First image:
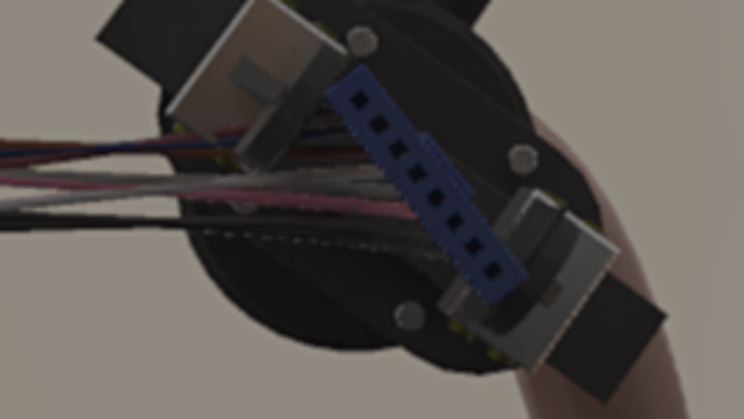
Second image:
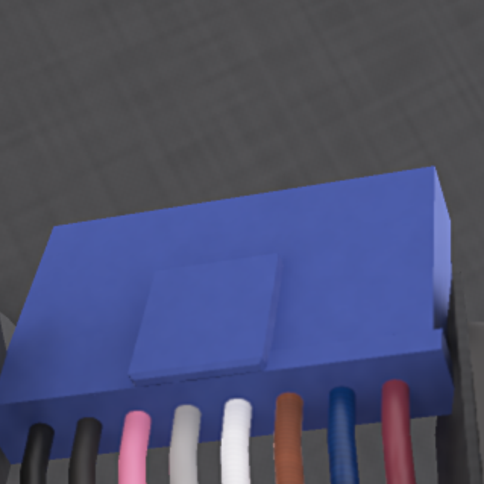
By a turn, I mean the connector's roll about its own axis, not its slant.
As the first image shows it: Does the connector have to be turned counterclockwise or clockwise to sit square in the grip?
Counterclockwise
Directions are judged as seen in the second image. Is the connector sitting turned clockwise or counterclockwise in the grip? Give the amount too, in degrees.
Counterclockwise, 16°
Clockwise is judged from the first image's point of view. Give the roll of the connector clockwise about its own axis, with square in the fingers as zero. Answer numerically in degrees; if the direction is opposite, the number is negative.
16
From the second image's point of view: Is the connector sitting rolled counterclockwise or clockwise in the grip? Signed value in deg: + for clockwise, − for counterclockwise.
-16
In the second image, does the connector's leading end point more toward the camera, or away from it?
Away
